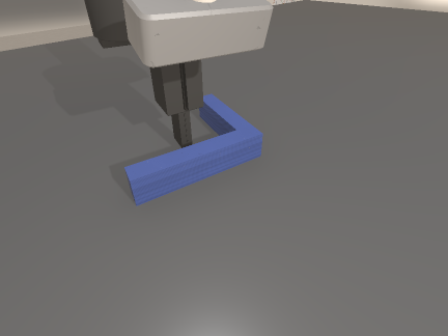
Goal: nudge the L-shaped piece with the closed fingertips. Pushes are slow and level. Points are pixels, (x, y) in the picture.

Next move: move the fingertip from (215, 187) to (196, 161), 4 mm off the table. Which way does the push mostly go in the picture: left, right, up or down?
up

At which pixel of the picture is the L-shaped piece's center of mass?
(210, 142)

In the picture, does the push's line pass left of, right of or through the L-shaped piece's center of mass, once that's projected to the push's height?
Left of it

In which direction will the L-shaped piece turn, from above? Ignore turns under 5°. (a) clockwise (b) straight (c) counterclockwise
a
